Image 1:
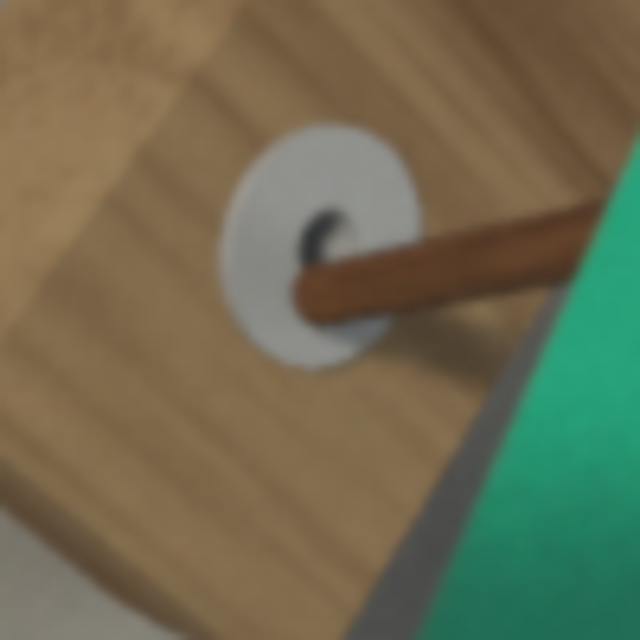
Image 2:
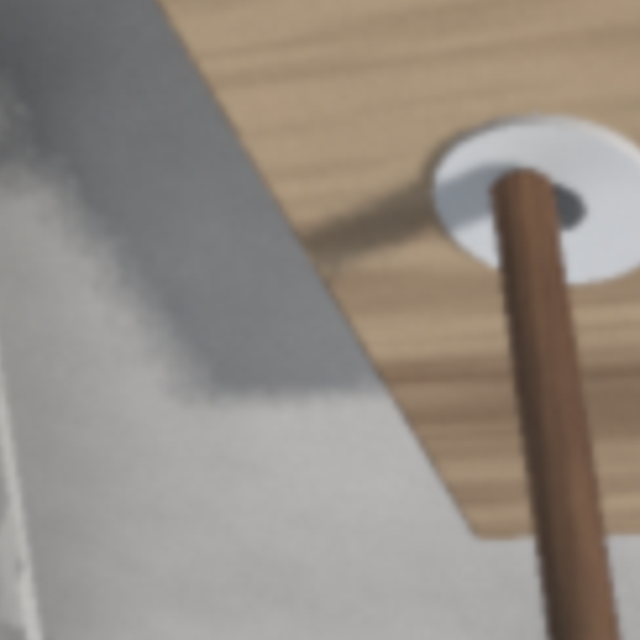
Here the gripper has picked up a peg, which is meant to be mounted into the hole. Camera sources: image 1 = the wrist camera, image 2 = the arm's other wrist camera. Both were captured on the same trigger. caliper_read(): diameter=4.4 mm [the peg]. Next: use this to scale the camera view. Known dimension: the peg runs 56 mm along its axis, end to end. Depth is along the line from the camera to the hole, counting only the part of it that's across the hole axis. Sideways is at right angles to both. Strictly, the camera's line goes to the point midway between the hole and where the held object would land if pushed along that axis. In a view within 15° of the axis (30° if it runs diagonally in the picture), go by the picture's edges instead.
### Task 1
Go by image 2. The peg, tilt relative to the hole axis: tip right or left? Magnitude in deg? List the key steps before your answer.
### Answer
Tip at (520,183)
30 mm back along its center line: (575,578)
If it were straight, that would be at (439,550)
The difference has a component of 140.1 px right
At about 16.5 px/mm, that's 140.1 / 16.5 = 8.5 mm
Its back end leans asin(8.5 / 30) = 16° that way, so its tip points left
=> 16 degrees left

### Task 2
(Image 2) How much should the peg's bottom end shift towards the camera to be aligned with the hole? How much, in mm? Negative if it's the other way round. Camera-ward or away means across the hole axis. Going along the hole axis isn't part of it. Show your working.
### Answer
Image 2: tip at (520,183), hole at (549,207)
Image 1: tip at (314,296), hole at (328,246)
Let g be the gap along the axis, d the offset away from image 2's camera, and s the offset to the right in image 2
s ≈ -2.3 mm
In image 2 it looks -1.2 mm out along the axis: 0.76 g + 0.65 d + 0.01 s = -1.2
In image 1 it looks 3.5 mm across the axis (down is positive): -0.65 d - 0.76 s = 3.5
Solving: g = 0.8 mm, d = -2.7 mm
=> -2.7

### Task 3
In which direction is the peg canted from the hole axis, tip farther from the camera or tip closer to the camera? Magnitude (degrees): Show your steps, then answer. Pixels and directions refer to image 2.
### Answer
If it were straight, the peg would be seen about 49° from end-on
It's seen about 54° from end-on
Its back end leans 54 - 49 = 5° farther from the camera, so its tip points closer to the camera
=> 5 degrees closer
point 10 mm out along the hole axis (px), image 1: (418,271)
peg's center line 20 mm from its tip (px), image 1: (486,261)
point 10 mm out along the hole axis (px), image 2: (526,318)
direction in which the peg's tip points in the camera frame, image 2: [-0.06, -0.86, 0.51]
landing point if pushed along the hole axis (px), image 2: (521,176)
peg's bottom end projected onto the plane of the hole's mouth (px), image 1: (308,294)

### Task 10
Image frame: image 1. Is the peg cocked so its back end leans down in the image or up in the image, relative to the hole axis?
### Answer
up

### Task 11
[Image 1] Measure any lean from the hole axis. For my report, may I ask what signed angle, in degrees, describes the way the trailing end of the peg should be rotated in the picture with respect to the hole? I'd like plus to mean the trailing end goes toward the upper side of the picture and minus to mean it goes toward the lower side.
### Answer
-15°
